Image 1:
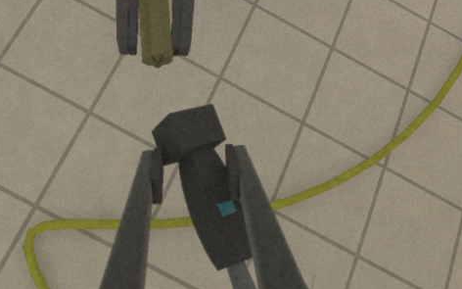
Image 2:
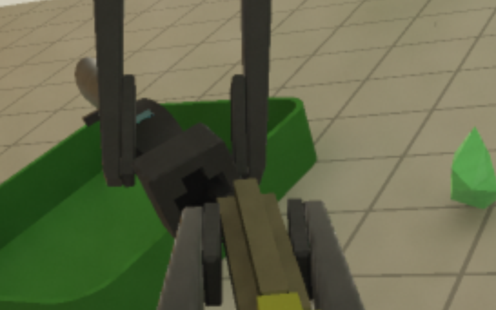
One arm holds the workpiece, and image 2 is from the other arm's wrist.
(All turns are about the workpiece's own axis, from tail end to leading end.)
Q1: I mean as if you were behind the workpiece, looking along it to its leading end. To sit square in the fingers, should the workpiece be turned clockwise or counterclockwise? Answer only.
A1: counterclockwise
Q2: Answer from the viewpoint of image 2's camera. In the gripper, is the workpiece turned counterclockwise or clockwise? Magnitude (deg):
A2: 25.4° counterclockwise
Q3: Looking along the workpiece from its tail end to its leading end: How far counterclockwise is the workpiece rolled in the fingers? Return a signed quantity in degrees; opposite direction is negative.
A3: -25.4
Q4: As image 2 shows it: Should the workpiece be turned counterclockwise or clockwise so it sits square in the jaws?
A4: clockwise
